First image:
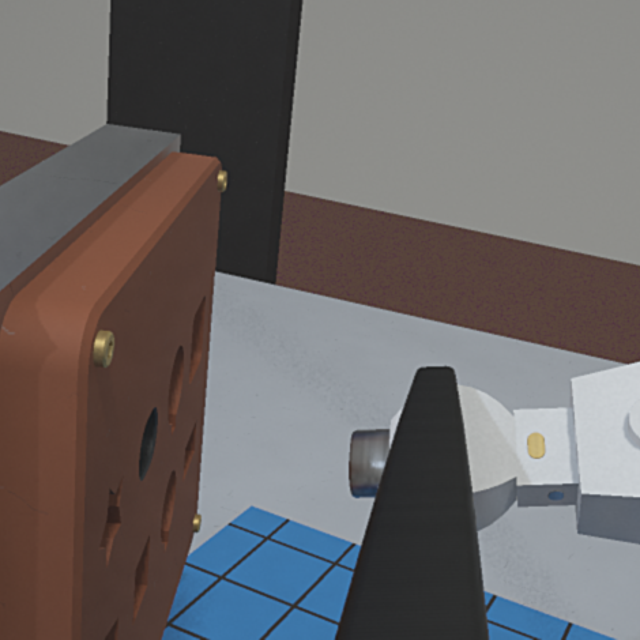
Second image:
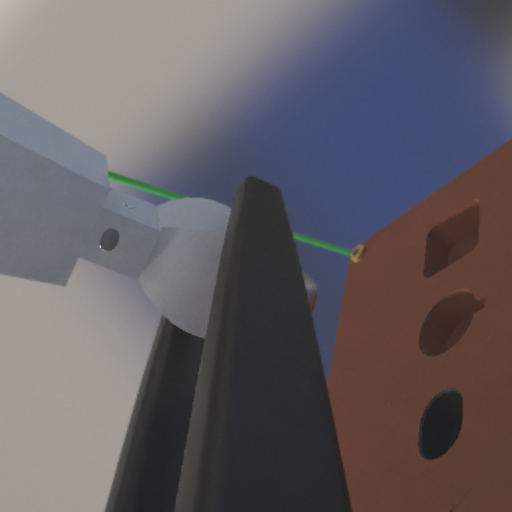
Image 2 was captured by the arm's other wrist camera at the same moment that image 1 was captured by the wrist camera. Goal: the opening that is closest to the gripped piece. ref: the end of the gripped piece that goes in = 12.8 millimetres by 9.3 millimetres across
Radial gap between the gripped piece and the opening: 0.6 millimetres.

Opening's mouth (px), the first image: (148, 443)
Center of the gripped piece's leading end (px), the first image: (353, 463)
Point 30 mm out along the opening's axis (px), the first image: (321, 458)
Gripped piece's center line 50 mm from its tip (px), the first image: (625, 454)
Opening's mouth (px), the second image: (440, 423)
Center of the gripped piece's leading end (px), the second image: (302, 303)
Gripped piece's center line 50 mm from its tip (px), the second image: (34, 196)
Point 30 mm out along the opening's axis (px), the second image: (319, 336)
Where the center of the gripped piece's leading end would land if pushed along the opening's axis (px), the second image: (448, 408)
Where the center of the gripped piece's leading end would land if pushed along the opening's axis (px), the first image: (151, 445)
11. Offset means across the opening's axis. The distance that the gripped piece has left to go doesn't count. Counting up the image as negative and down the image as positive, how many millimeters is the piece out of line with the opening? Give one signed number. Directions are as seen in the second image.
-3 mm
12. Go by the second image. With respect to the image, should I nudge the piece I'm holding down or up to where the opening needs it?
down
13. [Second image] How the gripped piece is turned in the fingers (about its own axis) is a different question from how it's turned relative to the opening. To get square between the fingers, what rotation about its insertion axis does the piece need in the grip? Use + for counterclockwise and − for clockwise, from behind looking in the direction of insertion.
-22°
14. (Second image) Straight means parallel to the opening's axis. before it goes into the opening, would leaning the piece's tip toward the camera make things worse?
yes
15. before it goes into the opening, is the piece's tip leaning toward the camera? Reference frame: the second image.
yes
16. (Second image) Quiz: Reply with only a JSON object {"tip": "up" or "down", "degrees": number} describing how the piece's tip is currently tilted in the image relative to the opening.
{"tip": "up", "degrees": 13}
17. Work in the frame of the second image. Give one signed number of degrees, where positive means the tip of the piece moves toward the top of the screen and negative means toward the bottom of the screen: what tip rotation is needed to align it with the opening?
-13
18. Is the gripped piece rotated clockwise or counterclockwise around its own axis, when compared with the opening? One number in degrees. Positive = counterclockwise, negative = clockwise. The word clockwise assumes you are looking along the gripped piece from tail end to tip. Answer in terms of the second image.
+34
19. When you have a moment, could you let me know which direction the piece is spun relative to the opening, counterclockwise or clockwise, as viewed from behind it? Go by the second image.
Counterclockwise
